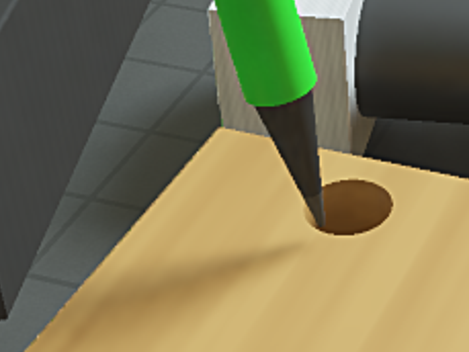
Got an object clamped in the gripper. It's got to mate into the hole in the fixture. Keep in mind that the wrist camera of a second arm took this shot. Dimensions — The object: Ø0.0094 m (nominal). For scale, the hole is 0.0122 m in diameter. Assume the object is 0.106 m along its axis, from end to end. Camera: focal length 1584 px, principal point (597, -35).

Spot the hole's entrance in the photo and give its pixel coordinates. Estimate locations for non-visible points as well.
(348, 206)
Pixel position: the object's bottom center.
(321, 224)
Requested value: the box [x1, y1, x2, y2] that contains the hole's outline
[303, 179, 392, 235]
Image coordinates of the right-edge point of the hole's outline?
(392, 202)
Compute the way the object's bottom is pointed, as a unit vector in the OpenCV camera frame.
[0.17, 0.88, 0.44]
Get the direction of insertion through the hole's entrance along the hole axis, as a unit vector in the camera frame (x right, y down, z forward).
[-0.02, 0.86, 0.50]
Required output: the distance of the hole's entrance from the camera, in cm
22.3 cm
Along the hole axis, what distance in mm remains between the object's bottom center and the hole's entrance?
2.3 mm
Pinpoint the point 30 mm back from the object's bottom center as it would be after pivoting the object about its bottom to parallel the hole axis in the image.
(306, 35)
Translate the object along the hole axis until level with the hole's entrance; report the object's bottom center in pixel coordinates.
(322, 238)
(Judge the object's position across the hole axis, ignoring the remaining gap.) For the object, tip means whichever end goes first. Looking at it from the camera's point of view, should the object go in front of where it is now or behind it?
behind
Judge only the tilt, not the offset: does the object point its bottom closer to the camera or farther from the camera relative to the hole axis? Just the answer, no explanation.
Closer
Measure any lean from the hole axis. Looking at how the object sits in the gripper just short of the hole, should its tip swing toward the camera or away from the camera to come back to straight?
Its tip should swing 6° away from the camera.
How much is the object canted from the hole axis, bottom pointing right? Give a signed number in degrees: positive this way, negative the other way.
10
